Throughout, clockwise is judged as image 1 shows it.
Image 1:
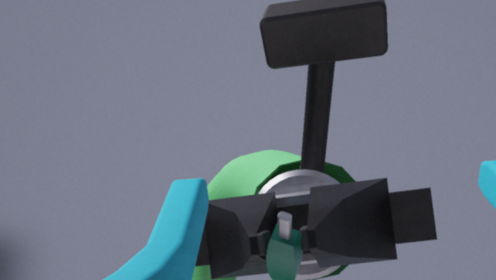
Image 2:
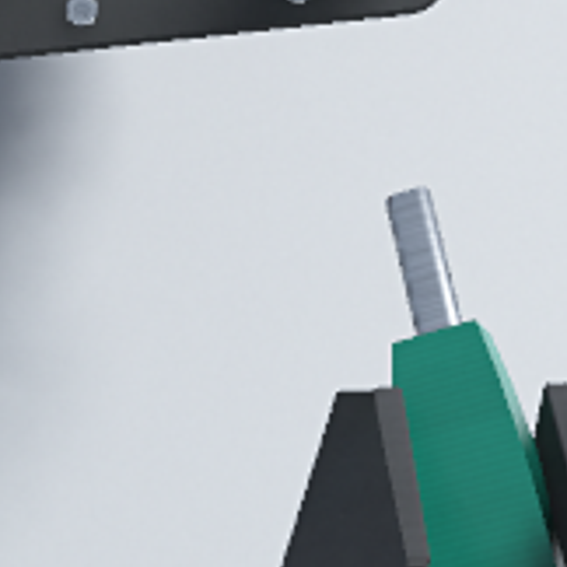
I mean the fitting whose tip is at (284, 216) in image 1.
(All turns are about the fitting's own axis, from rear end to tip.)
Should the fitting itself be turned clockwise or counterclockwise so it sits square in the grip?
counterclockwise
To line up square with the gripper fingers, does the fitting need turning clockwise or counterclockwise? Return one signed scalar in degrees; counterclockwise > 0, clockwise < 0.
+24
